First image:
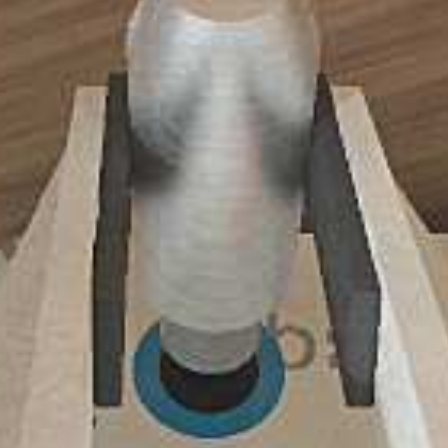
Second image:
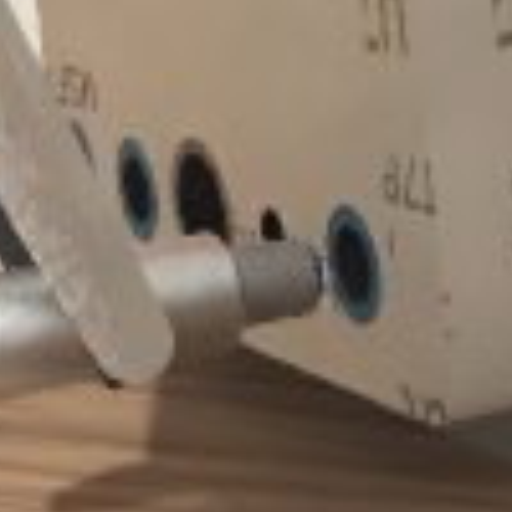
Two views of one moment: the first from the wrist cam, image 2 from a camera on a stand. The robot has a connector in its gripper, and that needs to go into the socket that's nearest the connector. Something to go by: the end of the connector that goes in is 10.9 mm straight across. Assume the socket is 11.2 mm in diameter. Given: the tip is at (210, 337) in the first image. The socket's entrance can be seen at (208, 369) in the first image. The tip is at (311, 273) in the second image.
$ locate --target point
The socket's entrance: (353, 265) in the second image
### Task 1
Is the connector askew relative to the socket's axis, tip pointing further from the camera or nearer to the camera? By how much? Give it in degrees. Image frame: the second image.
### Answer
0°
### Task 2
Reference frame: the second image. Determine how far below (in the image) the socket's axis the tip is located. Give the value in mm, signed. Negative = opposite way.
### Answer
0.0
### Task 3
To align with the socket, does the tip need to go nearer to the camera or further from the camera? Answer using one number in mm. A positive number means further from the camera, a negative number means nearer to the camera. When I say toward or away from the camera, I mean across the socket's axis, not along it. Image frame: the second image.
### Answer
0.0
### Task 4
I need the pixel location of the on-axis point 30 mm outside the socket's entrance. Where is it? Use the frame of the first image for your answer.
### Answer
(216, 202)
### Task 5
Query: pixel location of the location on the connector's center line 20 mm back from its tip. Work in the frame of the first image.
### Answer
(215, 225)
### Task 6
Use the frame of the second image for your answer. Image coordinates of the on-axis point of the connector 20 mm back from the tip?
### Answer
(176, 301)
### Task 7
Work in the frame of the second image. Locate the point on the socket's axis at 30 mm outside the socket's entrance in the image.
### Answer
(151, 306)
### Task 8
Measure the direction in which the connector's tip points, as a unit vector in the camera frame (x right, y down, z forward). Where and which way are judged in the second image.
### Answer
[0.86, -0.17, 0.48]
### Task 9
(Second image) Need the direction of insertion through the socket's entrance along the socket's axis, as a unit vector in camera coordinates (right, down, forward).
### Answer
[0.86, -0.17, 0.49]
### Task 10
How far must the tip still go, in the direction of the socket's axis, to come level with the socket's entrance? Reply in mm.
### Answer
6.3 mm
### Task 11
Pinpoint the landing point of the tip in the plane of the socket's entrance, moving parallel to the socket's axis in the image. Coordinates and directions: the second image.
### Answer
(353, 265)
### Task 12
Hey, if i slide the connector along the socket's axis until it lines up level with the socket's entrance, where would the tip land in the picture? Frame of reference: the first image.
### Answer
(208, 369)
